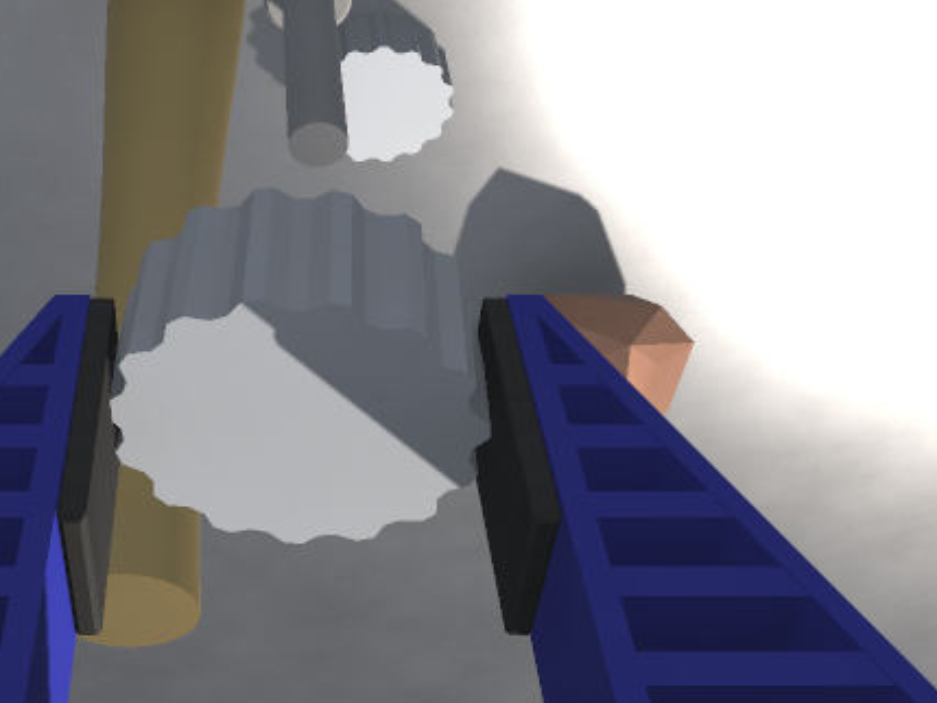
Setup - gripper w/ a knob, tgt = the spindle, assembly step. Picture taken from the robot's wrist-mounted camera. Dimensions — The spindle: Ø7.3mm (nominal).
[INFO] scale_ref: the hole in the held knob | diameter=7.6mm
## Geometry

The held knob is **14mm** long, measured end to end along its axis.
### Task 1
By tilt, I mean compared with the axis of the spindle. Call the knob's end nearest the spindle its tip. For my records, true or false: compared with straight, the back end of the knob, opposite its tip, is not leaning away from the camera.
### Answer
True

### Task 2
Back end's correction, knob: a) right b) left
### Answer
a

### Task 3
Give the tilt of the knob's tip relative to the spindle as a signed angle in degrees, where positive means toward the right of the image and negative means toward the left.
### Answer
+4.4°

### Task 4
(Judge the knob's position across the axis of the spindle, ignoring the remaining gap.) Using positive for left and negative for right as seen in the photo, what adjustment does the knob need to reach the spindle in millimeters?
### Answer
-3 mm

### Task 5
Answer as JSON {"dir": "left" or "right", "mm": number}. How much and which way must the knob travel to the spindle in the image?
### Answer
{"dir": "right", "mm": 3}

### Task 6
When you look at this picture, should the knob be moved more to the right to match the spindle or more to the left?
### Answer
right
